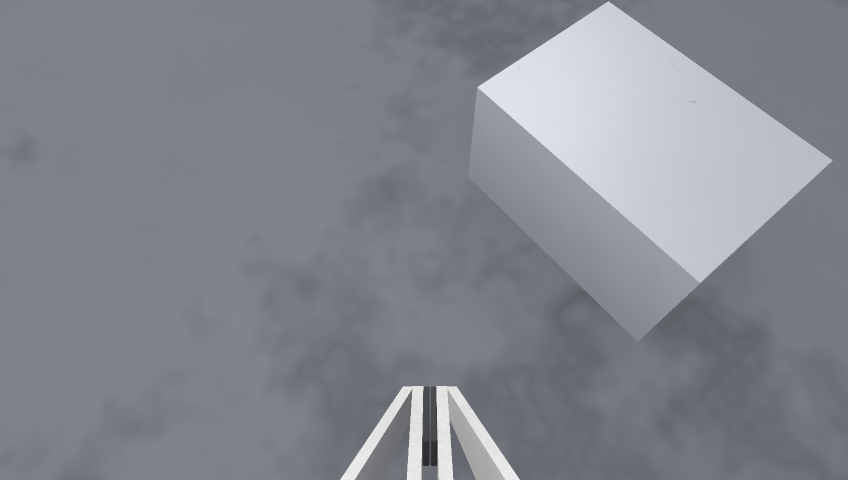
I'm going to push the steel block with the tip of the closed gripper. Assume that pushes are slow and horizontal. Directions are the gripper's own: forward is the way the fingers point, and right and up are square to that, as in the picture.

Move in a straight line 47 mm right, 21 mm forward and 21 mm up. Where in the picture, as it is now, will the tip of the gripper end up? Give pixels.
(668, 241)

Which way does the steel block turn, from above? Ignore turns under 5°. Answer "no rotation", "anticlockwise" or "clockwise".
anticlockwise

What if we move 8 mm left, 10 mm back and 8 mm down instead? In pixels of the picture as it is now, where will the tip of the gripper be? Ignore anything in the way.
(381, 472)

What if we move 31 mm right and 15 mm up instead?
(621, 320)
